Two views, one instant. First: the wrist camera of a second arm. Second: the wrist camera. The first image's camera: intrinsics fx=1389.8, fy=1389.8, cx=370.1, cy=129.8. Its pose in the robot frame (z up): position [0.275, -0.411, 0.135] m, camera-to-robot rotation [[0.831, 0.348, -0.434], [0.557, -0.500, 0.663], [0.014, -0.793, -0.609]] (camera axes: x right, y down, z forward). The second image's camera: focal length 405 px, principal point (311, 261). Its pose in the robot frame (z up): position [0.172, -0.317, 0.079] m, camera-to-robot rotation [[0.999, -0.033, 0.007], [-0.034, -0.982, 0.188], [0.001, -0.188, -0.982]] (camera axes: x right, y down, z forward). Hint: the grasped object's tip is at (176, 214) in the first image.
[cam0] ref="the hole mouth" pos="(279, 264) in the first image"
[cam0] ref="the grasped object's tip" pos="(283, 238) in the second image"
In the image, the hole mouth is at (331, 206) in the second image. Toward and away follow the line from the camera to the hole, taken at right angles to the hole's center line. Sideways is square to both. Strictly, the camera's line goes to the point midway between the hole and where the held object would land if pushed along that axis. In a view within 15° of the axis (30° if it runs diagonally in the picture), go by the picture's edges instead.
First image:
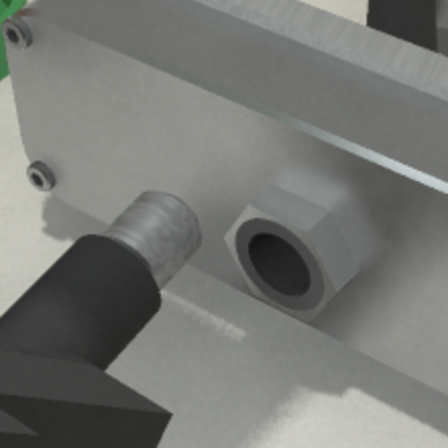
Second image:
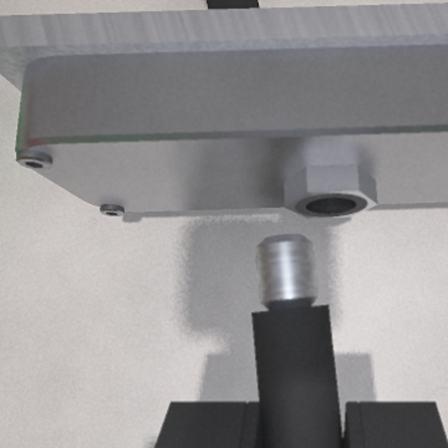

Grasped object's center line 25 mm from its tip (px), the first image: (67, 328)
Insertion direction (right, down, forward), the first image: [0.56, -0.50, 0.66]
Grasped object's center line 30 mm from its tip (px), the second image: (298, 392)
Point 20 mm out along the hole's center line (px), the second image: (334, 290)
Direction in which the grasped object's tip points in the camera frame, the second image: [-0.10, -0.99, 0.11]
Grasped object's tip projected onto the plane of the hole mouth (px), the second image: (282, 187)
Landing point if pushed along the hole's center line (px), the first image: (221, 177)
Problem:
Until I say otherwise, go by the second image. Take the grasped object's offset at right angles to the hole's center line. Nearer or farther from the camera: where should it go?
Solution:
farther
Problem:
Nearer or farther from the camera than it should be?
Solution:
nearer
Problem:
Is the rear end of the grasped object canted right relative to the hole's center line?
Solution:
Yes
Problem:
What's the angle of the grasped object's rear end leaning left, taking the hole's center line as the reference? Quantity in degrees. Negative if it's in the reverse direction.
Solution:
-4
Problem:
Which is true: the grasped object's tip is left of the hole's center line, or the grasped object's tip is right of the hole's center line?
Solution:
Left
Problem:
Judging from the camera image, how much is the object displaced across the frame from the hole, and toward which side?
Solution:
10.5 mm toward the left
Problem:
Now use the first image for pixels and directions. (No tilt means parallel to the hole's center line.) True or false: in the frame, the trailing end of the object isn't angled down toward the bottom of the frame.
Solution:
False
